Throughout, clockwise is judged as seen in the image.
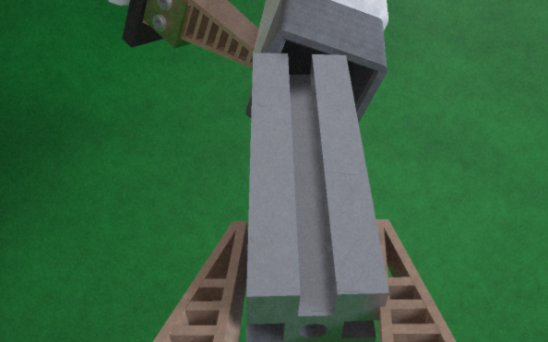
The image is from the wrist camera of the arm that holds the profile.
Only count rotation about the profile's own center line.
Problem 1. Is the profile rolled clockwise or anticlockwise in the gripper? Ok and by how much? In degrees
7° clockwise

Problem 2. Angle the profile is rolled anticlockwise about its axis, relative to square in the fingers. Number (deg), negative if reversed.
-7
